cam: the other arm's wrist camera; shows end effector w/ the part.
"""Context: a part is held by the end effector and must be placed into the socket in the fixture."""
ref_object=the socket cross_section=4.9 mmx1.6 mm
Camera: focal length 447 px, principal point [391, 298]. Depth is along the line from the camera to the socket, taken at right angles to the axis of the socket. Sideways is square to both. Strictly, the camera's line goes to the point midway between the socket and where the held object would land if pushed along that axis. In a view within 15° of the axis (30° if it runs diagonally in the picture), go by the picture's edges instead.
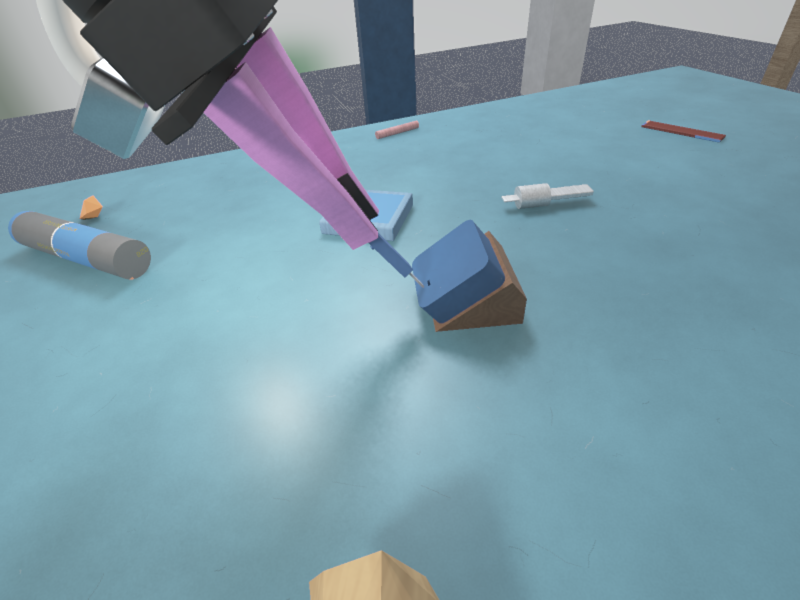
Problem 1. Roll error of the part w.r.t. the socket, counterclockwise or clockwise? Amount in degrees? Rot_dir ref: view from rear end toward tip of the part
Hard to tell from this view: probably between 28.0 deg clockwise and 25.0 deg counterclockwise. I'd look again from closer, or from another side.
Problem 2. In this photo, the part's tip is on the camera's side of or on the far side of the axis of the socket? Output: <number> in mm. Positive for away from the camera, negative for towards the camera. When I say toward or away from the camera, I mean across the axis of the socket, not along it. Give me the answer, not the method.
+1.0
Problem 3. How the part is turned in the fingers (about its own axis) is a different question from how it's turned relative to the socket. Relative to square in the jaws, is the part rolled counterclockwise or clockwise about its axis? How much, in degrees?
Can't tell exactly from this view: probably between 22.0 deg clockwise and 31.0 deg counterclockwise. A closer look or another angle would help.
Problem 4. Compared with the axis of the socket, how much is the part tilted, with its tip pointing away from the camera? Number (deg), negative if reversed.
-2.9
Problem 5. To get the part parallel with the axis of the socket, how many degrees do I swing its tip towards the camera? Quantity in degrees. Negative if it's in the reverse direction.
-2.9
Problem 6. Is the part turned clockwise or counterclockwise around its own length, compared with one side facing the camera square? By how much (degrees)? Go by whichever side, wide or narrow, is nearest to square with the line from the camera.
Unclear from this view: somewhere between 25.0 deg clockwise and 29.0 deg counterclockwise. I'd look again from closer, or from another side.
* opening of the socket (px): [428, 282]
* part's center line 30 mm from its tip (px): [388, 252]
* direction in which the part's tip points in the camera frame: [0.66, 0.59, 0.47]
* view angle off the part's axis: 60.1 deg
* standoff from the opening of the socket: 0.6 mm
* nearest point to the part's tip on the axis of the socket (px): [428, 282]
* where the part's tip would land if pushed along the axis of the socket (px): [423, 286]
